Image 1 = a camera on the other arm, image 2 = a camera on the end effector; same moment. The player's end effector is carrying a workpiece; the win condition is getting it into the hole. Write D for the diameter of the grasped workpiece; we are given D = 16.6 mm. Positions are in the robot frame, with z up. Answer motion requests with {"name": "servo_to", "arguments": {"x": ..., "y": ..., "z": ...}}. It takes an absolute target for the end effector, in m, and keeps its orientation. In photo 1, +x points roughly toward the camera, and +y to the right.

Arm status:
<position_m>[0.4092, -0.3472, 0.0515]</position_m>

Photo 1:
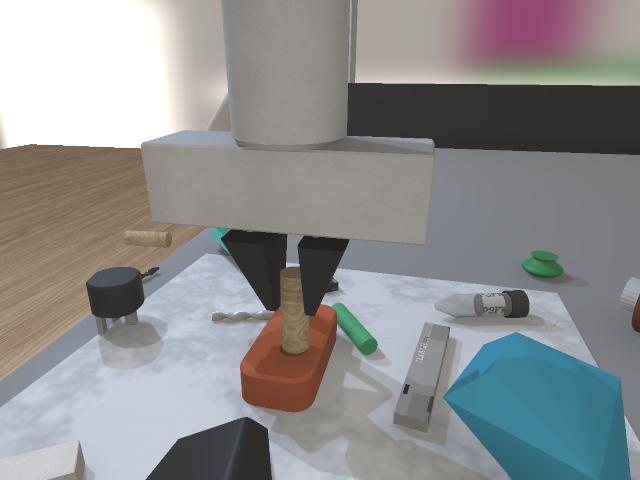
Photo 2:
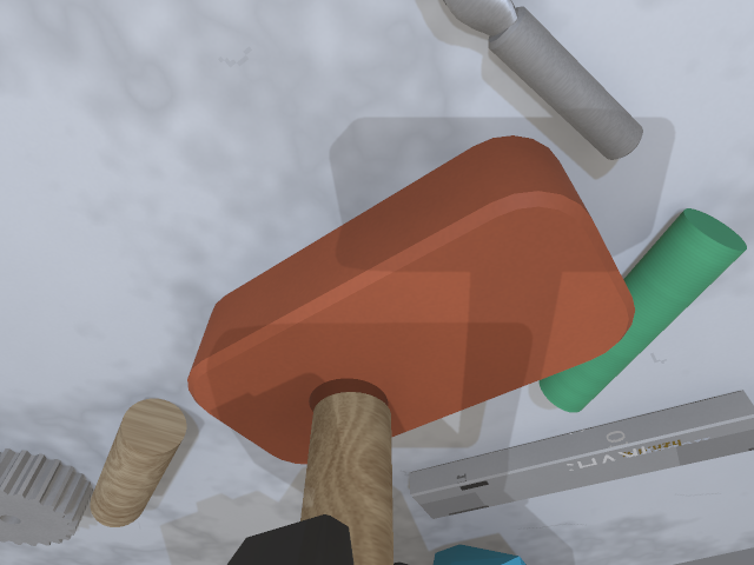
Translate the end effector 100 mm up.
{"name": "servo_to", "arguments": {"x": 0.4092, "y": -0.3472, "z": 0.1515}}
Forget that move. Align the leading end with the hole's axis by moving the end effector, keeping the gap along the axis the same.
{"name": "servo_to", "arguments": {"x": 0.4089, "y": -0.3486, "z": 0.0515}}
